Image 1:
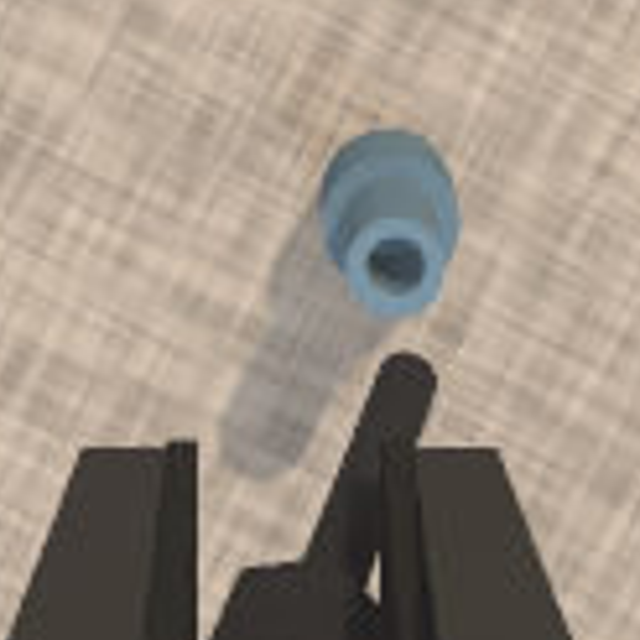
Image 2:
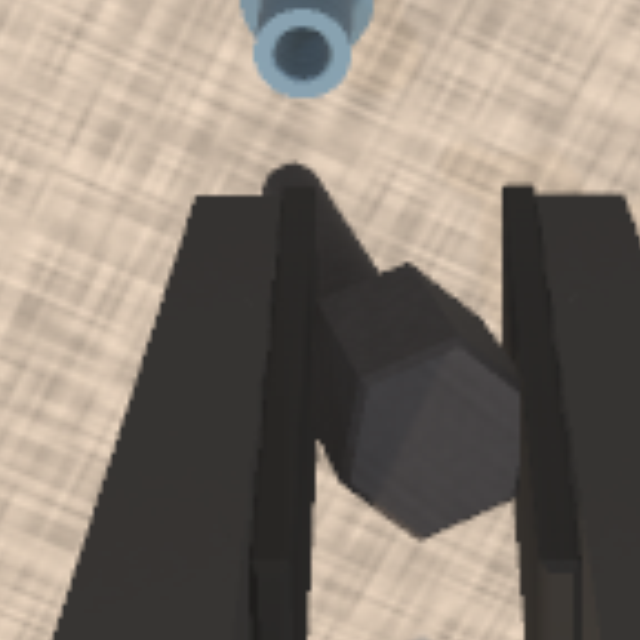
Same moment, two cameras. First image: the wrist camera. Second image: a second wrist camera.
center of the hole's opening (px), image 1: (395, 268)
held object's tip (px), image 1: (407, 380)
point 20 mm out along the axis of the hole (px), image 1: (405, 351)
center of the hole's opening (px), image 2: (302, 54)
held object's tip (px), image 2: (291, 192)
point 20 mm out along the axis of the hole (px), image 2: (293, 158)
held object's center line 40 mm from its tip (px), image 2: (415, 399)
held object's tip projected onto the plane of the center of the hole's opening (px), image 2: (303, 53)
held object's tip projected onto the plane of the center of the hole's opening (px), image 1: (394, 269)
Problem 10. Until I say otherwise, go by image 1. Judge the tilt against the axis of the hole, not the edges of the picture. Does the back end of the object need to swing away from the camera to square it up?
No
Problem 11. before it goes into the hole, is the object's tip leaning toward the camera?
yes
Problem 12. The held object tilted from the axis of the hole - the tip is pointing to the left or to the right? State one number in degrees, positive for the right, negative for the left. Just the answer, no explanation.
+15
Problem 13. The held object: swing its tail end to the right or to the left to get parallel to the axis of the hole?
right
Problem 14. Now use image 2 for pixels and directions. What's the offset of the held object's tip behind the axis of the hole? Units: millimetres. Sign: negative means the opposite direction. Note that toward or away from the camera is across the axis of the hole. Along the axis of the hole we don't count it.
0
